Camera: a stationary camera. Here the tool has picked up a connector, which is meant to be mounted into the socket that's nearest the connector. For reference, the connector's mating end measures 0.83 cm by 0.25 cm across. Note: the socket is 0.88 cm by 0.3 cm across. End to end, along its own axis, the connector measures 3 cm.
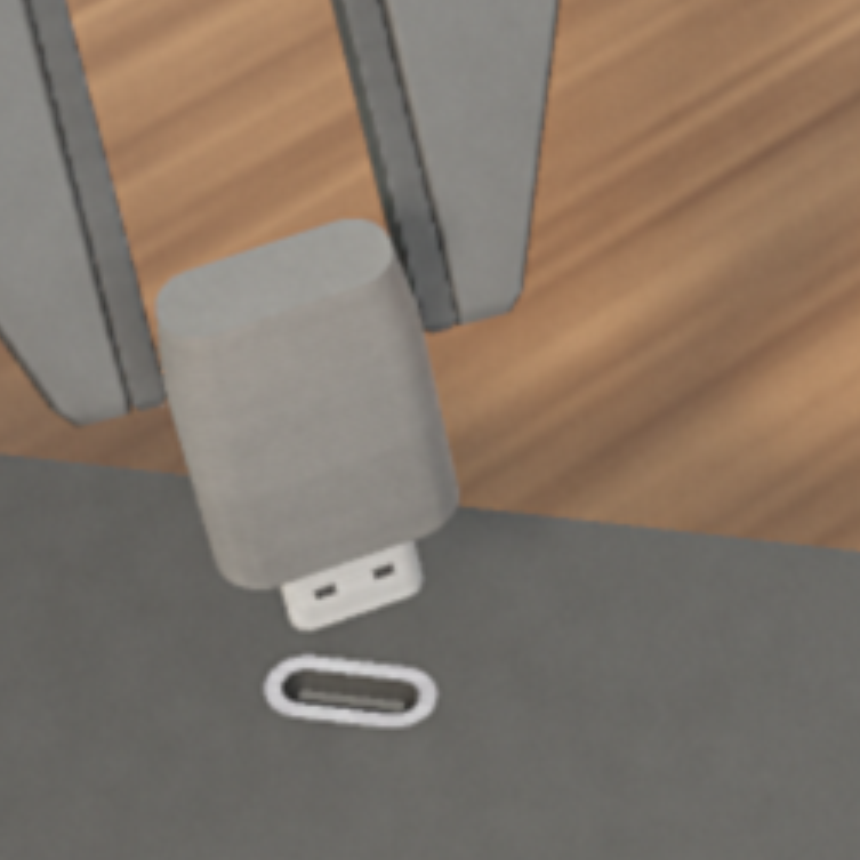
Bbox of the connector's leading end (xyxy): [290, 567, 423, 631]
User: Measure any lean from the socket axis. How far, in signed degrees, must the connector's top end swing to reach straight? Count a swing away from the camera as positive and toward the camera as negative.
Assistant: +5.6°
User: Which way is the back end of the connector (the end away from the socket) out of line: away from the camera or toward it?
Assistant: Toward it
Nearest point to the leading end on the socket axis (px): (337, 585)
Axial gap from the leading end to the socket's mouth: 10 mm
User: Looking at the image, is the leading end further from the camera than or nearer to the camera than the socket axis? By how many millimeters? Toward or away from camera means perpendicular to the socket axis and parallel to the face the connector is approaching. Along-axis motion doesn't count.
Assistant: 1 mm nearer
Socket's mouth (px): (350, 692)
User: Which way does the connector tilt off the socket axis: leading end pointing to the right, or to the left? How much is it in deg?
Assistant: 4.5 deg right
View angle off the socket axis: 42.2 deg
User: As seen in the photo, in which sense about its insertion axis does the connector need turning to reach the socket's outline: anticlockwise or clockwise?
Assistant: clockwise
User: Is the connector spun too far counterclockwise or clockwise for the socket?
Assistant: Counterclockwise
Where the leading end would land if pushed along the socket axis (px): (369, 705)
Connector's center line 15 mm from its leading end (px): (317, 445)
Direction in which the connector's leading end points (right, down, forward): [0.05, 0.64, 0.77]
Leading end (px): (356, 599)
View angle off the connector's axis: 37.9 deg
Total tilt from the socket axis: 7.2 deg
